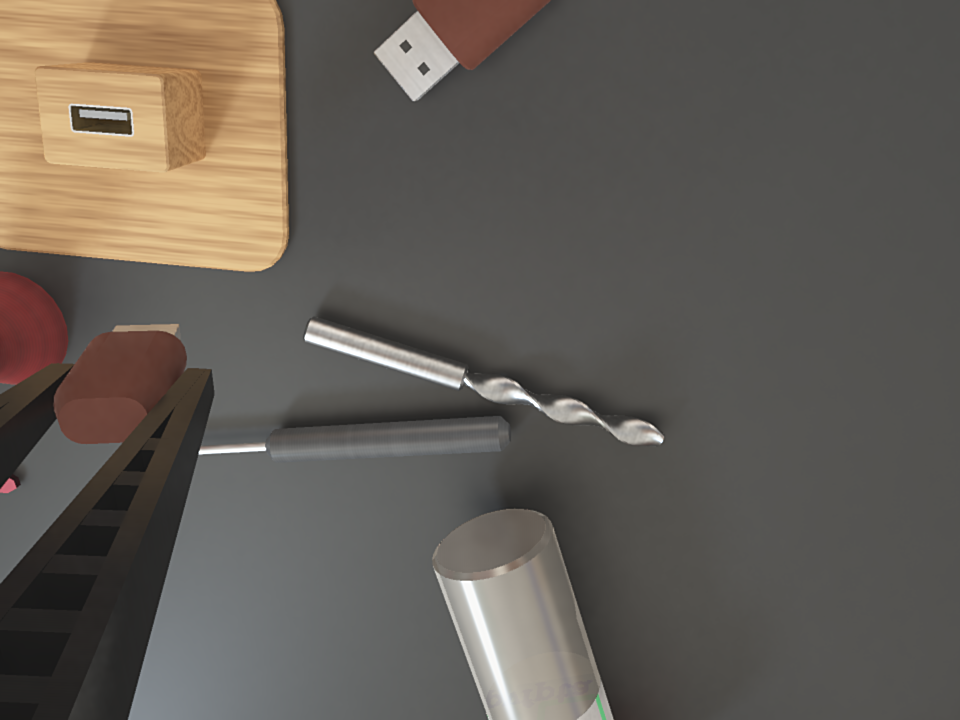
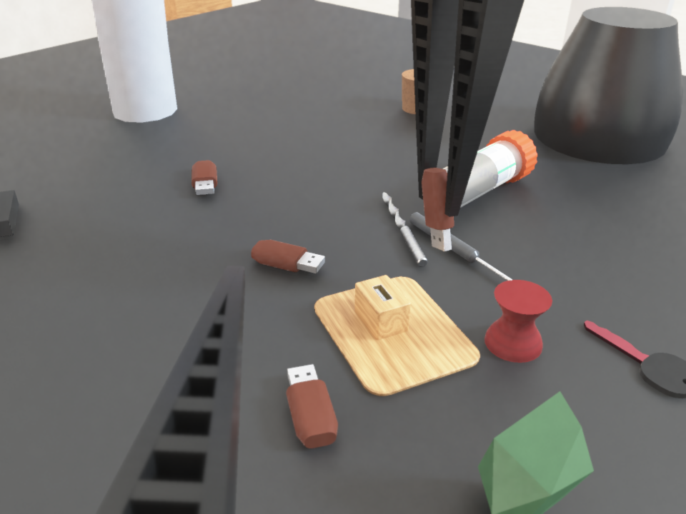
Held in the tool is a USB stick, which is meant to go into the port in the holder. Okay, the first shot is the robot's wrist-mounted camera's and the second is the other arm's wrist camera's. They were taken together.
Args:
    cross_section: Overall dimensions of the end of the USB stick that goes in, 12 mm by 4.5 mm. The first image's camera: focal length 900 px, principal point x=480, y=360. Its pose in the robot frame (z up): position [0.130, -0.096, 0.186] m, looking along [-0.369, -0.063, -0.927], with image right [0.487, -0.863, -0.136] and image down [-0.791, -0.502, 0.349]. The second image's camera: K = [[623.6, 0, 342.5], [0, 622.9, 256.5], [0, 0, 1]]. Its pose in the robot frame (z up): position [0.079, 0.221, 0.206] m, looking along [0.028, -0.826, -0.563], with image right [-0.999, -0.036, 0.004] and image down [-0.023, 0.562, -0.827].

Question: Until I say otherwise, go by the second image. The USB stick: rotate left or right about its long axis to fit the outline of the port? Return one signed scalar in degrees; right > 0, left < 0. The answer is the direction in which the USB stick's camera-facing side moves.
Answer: -1

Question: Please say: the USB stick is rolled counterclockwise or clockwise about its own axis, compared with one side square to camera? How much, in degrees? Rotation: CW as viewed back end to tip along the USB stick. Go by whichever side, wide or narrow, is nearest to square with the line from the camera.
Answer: Counterclockwise, 32 degrees

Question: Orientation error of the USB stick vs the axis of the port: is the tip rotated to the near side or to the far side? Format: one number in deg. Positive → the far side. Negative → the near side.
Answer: -15

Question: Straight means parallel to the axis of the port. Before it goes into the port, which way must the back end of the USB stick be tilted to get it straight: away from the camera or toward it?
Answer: The back end must be tilted 15° toward the camera.

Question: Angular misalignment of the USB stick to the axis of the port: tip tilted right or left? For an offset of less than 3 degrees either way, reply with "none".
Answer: Right

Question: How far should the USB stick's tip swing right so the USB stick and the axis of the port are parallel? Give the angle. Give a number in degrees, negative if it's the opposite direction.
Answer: -10

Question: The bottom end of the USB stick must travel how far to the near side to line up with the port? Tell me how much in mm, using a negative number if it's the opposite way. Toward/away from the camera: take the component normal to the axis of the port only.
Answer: 30

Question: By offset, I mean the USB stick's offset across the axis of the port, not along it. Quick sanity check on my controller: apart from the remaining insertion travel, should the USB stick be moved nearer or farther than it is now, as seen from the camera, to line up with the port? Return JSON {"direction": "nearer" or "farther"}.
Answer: {"direction": "nearer"}

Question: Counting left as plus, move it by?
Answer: 28 mm

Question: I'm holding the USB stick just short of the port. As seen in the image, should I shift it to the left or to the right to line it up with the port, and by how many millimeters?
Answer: To the left, 28 mm
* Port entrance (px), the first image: x=101, y=120
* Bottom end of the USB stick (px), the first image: x=148, y=335
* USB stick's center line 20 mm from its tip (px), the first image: x=129, y=372
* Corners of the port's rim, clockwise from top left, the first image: x=70, y=105, x=130, y=109, x=132, y=135, x=72, y=130
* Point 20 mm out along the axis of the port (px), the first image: x=39, y=132
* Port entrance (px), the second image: x=382, y=292
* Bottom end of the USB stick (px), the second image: x=441, y=248
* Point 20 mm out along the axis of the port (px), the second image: x=384, y=259
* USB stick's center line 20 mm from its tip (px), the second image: x=438, y=210
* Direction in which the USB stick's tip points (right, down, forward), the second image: [0.13, 0.94, 0.32]
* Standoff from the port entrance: 9 mm
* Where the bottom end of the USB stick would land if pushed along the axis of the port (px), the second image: x=440, y=262
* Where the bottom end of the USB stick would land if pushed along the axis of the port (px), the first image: x=169, y=321
